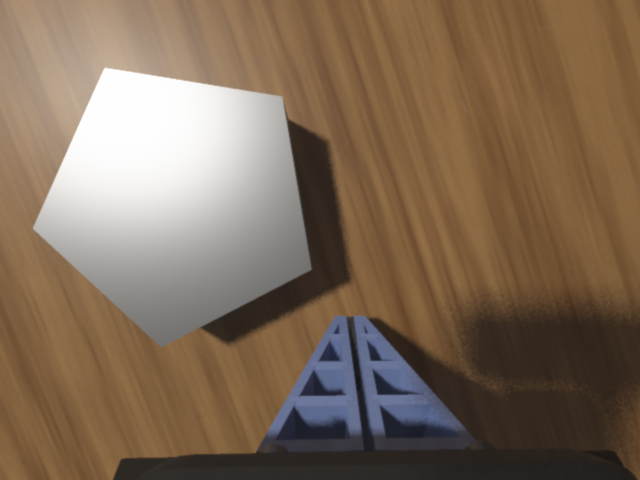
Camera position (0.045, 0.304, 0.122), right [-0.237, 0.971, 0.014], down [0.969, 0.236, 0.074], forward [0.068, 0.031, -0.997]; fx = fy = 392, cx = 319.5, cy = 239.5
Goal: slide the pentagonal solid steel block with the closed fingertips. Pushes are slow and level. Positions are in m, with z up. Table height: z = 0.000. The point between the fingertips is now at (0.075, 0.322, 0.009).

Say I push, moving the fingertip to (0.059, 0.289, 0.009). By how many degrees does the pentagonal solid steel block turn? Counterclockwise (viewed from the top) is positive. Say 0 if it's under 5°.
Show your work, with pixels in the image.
The push goes from (349, 323) to (251, 245).
In the image, it goes mostly left.
The center of mass is at (193, 204).
The push's line passes through the center of mass.
Pushing left, through the center of mass, slides it with almost no turn.
Answer: 0

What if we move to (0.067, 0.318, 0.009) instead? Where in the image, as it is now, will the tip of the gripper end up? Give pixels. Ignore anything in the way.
(342, 292)
